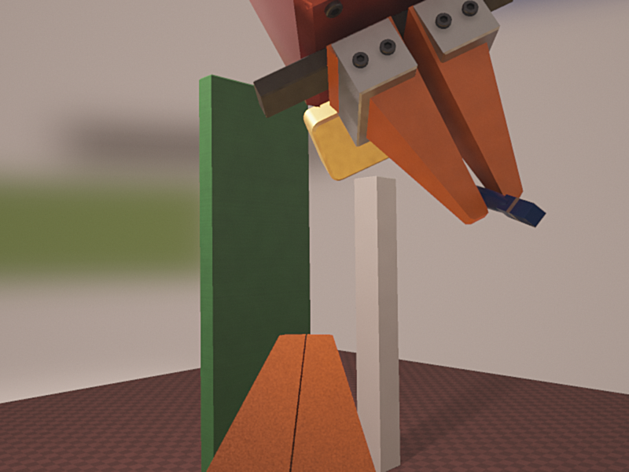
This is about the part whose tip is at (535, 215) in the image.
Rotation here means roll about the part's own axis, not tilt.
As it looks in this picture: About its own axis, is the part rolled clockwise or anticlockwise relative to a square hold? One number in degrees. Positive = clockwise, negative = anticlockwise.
-30
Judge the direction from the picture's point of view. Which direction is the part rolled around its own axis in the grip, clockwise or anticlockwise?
anticlockwise
